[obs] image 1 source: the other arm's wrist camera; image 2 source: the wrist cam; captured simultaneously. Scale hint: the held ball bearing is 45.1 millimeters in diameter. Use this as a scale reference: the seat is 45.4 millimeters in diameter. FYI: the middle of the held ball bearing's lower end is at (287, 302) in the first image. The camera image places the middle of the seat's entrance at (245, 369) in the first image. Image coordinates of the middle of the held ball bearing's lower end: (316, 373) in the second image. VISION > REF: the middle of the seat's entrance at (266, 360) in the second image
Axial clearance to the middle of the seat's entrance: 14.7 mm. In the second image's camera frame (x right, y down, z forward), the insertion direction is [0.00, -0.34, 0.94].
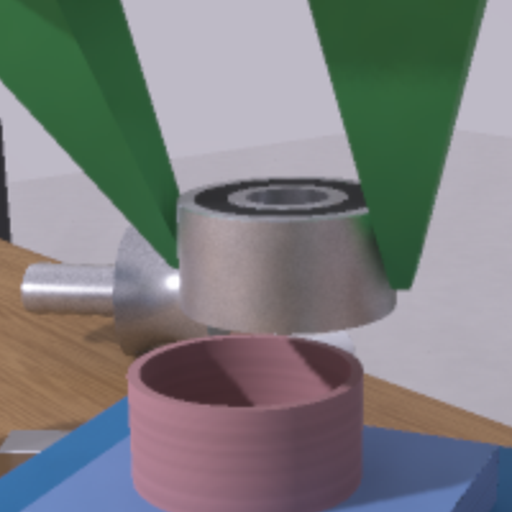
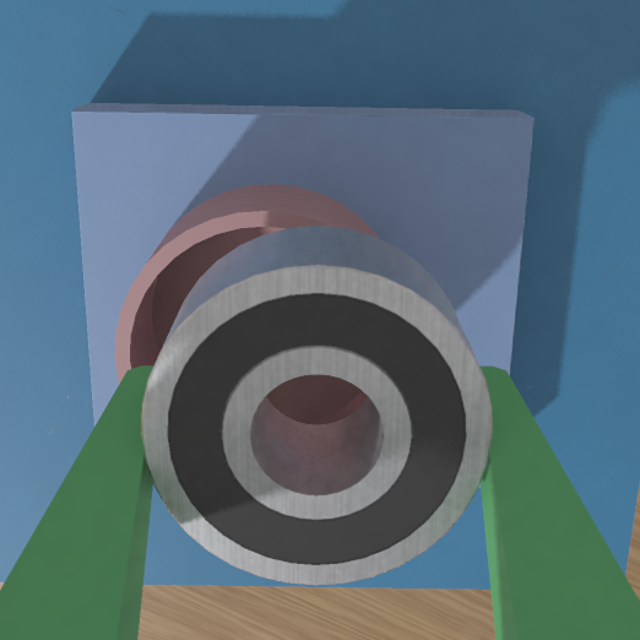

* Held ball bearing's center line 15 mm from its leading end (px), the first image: (287, 232)
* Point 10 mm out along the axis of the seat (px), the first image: (244, 324)
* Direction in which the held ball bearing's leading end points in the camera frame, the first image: [0.03, 0.93, 0.35]
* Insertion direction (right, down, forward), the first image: [0.03, 0.93, 0.35]
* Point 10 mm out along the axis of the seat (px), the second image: (262, 383)
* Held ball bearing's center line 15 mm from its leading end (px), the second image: (316, 413)
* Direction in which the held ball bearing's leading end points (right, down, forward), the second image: [0.00, -0.34, 0.94]
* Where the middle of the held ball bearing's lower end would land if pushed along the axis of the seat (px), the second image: (316, 340)
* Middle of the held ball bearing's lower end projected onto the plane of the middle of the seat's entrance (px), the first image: (288, 368)
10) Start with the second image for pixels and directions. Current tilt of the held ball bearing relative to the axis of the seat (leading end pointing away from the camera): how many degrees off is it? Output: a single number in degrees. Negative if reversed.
0
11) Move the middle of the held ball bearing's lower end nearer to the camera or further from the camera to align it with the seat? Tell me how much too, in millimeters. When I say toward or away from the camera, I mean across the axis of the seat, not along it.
4.2 mm further
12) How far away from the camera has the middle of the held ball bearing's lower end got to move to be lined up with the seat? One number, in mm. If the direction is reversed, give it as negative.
4.2
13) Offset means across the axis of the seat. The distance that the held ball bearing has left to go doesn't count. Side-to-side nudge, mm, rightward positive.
-8.2 mm
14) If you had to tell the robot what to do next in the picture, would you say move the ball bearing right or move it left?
I'd say move it left.
